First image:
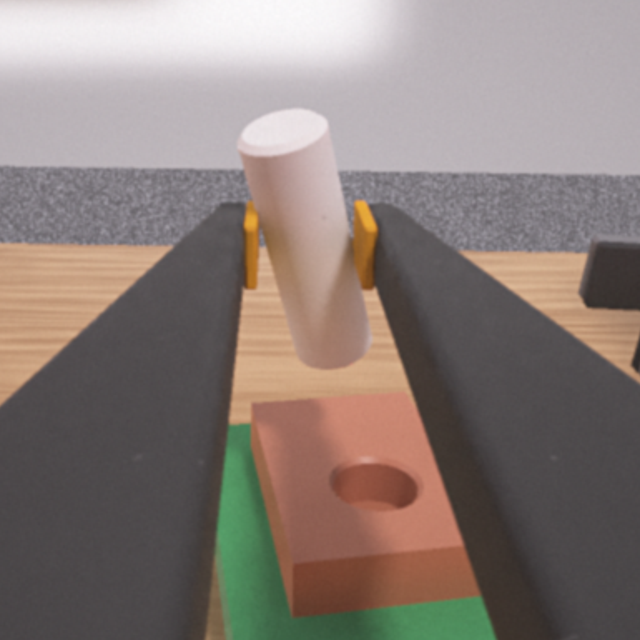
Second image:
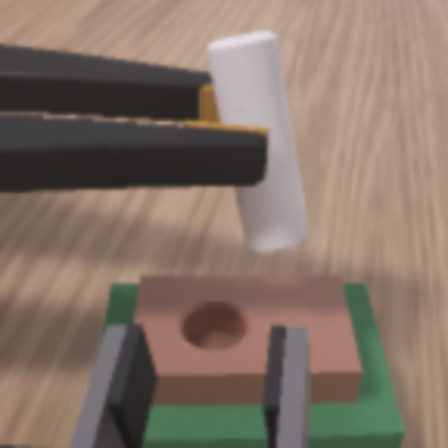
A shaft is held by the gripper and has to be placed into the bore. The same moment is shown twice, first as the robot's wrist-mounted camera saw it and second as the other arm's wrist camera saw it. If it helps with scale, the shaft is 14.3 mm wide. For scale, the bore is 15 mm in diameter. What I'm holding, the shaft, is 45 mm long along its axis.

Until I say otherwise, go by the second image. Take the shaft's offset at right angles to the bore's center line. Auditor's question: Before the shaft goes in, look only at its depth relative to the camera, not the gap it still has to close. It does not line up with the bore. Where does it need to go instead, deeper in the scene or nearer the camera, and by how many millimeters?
Nearer the camera, 6 mm

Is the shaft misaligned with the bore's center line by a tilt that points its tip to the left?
No

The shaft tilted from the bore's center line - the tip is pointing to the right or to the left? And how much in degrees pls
Right, 13 deg

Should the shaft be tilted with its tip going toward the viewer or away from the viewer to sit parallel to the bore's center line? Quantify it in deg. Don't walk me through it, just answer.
Away, 15 deg

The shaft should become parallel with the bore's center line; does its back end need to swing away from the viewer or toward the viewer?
Toward

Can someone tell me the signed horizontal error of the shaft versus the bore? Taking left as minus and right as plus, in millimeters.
+14 mm

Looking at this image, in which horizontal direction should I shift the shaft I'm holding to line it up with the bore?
To the left.
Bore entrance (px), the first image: [376, 482]
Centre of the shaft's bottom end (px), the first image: [334, 347]
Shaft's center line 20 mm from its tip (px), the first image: [312, 259]
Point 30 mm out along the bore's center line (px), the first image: [384, 325]
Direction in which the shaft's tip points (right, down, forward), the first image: [0.22, 0.81, 0.55]
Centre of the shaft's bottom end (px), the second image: [278, 241]
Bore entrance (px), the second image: [214, 324]
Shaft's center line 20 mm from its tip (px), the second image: [261, 153]
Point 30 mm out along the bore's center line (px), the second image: [214, 215]
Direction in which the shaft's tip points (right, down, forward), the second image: [0.14, 0.91, 0.39]
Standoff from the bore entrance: 20 mm
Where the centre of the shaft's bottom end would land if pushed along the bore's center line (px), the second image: [273, 310]
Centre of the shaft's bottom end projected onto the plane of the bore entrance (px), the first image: [331, 442]

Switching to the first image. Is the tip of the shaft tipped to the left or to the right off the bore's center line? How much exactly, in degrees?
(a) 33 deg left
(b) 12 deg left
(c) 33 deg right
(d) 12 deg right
d
